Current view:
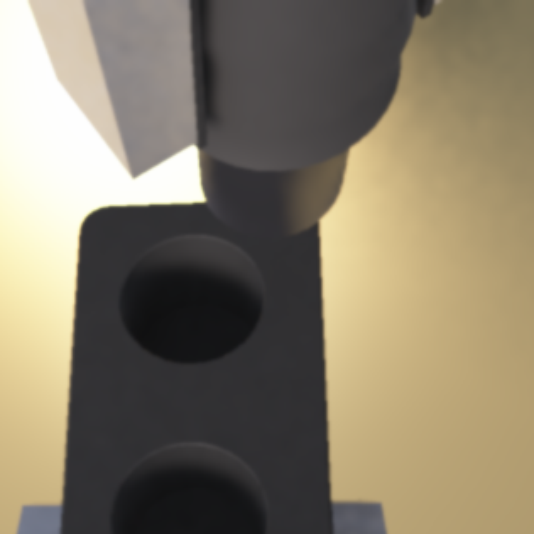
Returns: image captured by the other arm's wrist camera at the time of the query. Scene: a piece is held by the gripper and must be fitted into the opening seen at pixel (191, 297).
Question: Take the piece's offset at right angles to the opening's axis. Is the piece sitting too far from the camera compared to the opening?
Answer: Yes

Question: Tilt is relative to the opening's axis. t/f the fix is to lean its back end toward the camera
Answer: false

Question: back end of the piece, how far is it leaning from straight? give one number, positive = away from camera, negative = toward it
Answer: -4.7°

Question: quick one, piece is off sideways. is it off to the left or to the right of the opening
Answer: to the right

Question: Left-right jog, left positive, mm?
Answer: 10.1 mm

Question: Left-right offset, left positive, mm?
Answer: -10.1 mm
